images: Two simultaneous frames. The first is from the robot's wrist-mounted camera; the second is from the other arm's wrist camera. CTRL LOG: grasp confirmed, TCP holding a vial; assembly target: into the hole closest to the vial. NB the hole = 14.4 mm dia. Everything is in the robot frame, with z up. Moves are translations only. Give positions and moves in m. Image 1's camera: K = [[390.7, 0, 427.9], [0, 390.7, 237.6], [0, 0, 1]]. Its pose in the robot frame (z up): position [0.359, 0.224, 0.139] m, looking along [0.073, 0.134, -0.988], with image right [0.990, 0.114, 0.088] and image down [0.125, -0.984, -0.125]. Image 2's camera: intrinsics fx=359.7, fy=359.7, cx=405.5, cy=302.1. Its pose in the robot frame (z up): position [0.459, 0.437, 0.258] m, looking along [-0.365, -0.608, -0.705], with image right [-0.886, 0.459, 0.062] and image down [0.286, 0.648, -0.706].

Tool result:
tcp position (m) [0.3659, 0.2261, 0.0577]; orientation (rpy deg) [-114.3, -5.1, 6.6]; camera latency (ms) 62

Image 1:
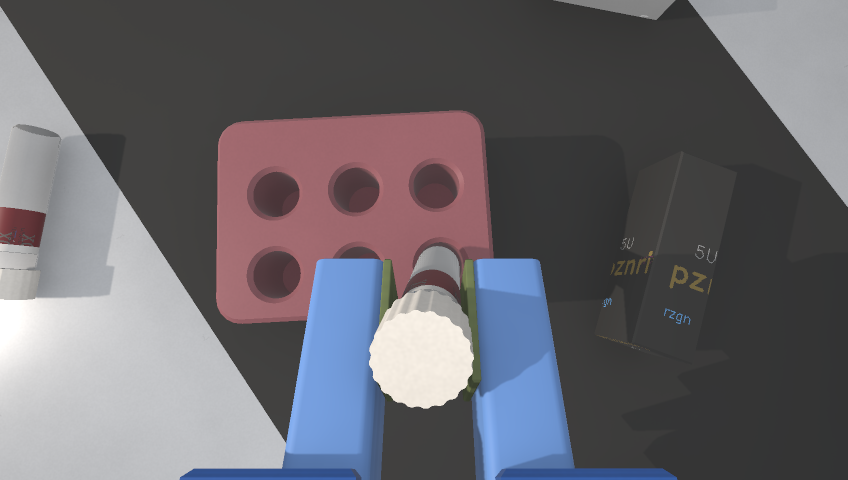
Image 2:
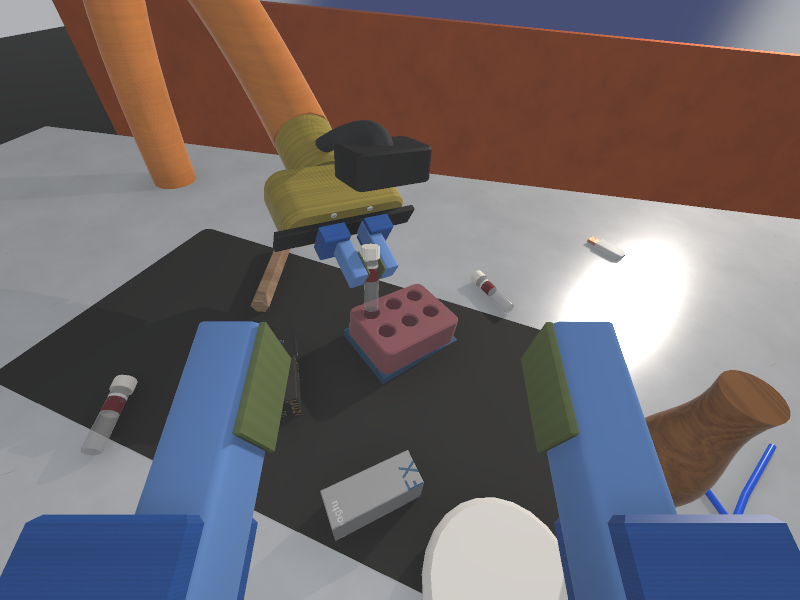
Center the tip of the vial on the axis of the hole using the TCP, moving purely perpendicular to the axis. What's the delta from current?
[0.0010, 0.0006, 0.0001]
